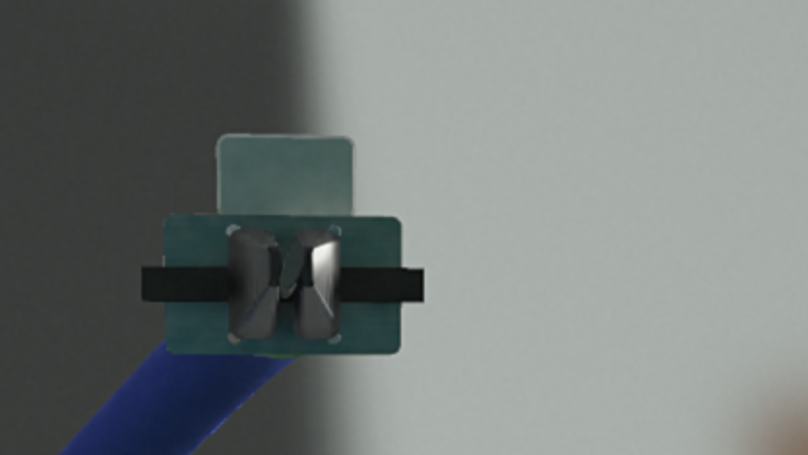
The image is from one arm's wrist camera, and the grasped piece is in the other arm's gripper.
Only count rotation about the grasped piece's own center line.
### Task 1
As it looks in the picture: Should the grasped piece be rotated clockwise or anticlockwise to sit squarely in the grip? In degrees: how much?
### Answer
Anticlockwise, 16°
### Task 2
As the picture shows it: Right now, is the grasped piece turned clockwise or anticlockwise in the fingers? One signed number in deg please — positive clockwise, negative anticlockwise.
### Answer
+16
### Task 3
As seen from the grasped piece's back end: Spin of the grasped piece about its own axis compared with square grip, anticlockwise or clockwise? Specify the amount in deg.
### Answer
Anticlockwise, 16°
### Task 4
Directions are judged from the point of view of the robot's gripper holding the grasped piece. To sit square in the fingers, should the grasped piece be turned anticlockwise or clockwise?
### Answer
Clockwise
